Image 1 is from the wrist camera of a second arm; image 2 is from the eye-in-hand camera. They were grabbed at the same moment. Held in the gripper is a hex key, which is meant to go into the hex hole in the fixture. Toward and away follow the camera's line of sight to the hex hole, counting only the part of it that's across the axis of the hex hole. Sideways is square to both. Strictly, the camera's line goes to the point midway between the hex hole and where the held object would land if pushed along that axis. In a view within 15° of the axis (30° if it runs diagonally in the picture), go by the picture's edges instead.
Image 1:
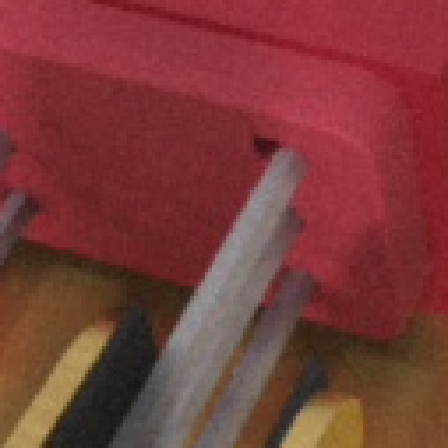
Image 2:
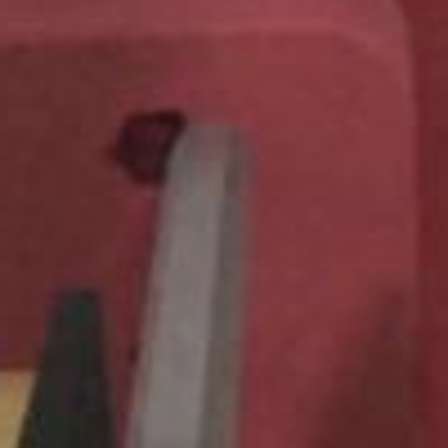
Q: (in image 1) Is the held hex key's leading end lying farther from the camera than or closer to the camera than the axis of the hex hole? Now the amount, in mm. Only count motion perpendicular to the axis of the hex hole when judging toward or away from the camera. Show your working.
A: Image 1: tip at (291, 158), hex hole at (269, 151)
Image 2: tip at (212, 152), hex hole at (157, 153)
Let g be the gap along the axis, d the offset away from image 1's camera, and s the offset to the right in image 1
s ≈ 3.2 mm
In image 1 it looks -0.7 mm out along the axis: 0.85 g + 0.53 d = -0.7
In image 2 it looks -0.6 mm out along the axis: 0.47 g + 0.87 d + 0.18 s = -0.6
Solving: g = 0.0 mm, d = -1.4 mm
Final answer: closer, 1.4 mm
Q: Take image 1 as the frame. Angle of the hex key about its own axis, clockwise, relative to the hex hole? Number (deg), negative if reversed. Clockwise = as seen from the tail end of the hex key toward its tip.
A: -1
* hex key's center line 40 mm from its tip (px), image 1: (161, 391)
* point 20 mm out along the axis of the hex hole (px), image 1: (206, 261)
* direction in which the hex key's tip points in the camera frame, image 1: [0.34, -0.71, 0.62]
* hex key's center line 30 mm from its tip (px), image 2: (181, 423)
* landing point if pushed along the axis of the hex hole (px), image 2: (212, 151)
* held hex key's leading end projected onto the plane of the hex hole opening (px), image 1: (292, 157)
